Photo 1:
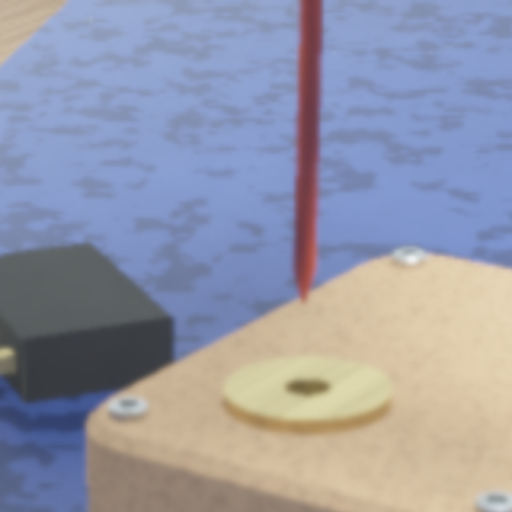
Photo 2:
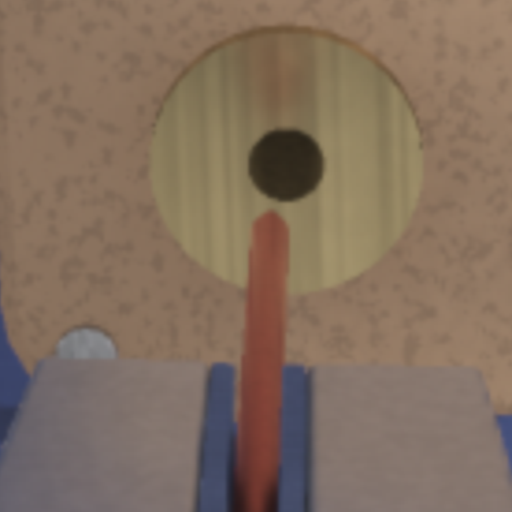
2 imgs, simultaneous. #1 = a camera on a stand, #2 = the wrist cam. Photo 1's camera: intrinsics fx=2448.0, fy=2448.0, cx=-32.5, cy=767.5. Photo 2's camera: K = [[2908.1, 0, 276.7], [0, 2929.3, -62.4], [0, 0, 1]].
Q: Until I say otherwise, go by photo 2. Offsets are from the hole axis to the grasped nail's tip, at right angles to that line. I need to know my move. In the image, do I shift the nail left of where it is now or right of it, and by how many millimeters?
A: Right of it, 1 mm
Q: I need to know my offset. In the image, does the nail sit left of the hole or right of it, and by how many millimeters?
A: Left of it, 1 mm
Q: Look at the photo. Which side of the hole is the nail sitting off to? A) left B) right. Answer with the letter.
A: A
